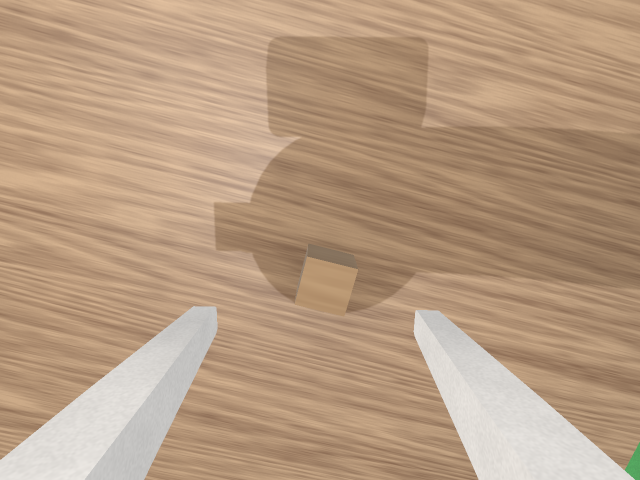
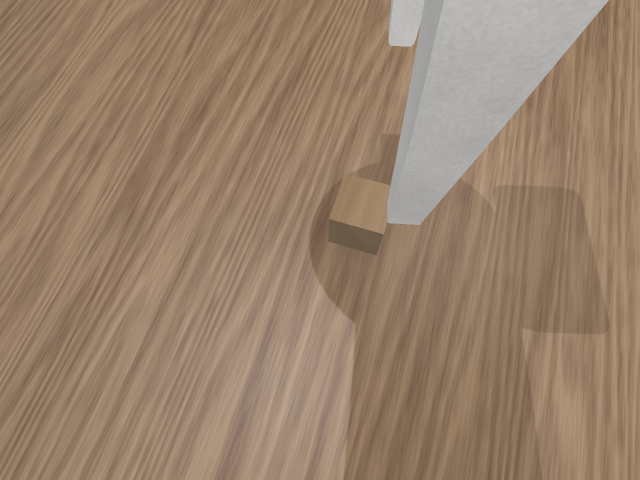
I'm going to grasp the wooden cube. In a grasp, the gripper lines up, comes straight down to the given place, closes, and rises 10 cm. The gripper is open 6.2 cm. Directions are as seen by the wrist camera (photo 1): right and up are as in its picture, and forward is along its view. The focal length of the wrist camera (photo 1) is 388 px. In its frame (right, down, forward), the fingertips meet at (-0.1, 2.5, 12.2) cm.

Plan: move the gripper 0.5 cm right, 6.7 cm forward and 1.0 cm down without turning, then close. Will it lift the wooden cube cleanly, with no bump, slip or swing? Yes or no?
No

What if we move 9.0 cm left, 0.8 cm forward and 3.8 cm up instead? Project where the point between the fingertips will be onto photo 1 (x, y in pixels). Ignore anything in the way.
(47, 199)

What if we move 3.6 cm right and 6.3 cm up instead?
(432, 120)

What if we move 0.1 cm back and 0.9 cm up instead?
(315, 292)
